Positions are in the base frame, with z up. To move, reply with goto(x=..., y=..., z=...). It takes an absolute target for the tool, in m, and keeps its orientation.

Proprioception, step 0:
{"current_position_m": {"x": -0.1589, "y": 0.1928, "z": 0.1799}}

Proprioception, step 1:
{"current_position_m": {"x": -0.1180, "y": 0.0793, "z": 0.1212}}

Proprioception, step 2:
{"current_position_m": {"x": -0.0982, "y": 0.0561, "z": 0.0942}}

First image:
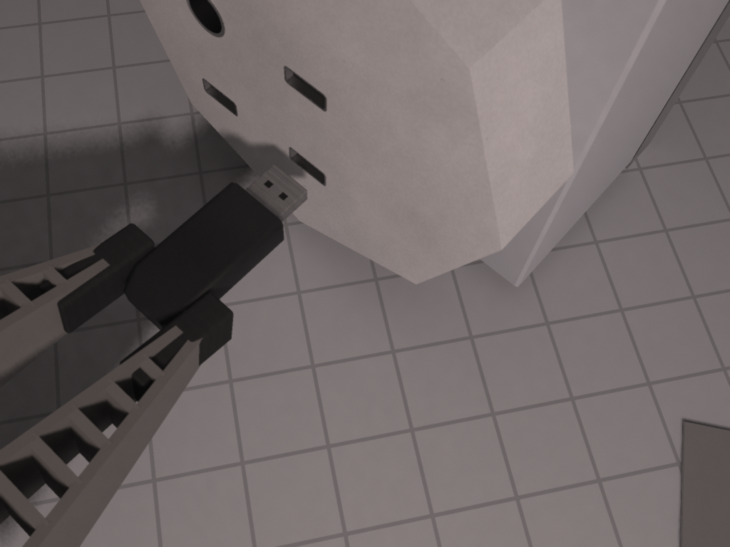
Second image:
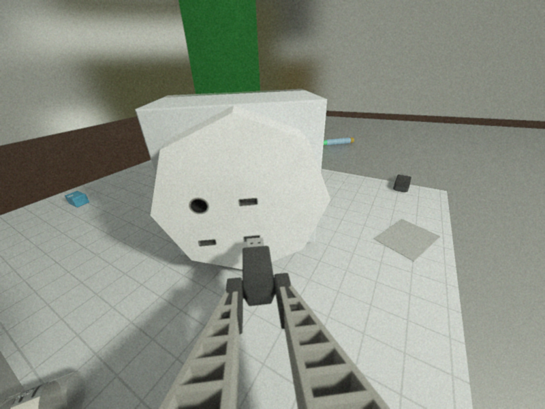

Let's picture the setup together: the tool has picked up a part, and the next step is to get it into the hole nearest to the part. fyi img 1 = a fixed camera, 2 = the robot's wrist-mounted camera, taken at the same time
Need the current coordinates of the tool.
{"x": -0.0982, "y": 0.0561, "z": 0.0942}
